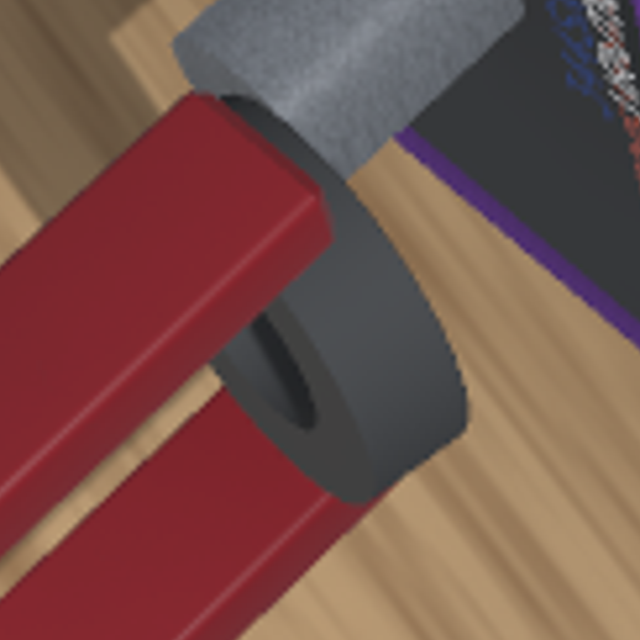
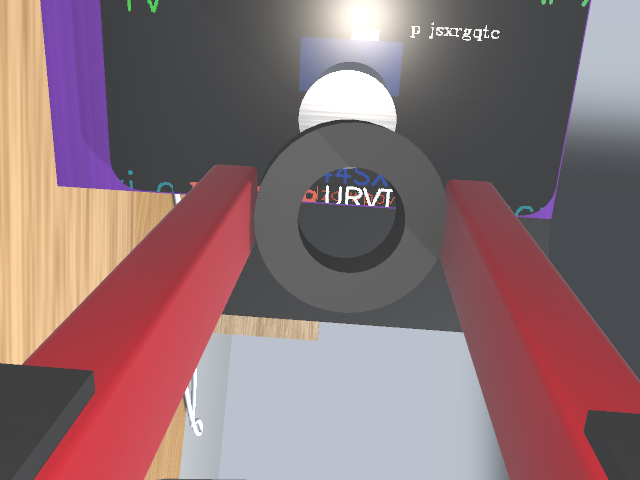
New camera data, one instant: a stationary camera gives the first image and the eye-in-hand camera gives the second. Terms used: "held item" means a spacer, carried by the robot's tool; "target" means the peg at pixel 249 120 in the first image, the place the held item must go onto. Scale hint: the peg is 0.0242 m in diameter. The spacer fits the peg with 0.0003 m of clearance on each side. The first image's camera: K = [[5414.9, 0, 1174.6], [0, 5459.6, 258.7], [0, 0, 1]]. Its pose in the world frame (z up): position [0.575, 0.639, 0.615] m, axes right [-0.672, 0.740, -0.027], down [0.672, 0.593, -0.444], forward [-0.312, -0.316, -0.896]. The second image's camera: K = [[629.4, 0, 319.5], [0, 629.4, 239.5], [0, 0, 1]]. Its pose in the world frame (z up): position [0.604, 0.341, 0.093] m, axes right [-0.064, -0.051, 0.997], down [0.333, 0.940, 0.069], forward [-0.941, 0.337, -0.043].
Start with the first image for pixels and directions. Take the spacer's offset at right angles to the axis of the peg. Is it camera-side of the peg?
Yes.
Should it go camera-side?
No.
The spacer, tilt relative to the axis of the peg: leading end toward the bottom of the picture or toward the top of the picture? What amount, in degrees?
Down, 8 degrees
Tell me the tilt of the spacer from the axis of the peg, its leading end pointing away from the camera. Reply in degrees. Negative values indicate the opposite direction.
+3
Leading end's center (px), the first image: (342, 266)
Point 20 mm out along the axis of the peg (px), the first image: (115, 243)
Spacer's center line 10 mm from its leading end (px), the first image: (268, 318)
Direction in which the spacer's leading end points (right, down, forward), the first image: [0.74, -0.56, 0.37]
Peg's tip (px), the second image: (347, 120)
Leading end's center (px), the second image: (346, 210)
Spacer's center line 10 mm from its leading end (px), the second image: (350, 218)
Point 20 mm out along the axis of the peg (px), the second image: (345, 134)
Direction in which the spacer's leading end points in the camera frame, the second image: [-0.05, -0.24, 0.97]
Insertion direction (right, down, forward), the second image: [0.06, -0.33, 0.94]
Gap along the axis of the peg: 0.58 cm
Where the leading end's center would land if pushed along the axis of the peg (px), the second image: (347, 203)
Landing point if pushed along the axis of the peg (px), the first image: (381, 229)
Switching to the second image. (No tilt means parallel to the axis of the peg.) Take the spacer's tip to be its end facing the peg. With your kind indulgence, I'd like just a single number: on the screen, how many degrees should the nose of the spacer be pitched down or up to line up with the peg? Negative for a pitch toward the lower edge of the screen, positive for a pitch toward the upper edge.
+5°
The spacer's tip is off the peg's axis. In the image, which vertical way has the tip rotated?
Down
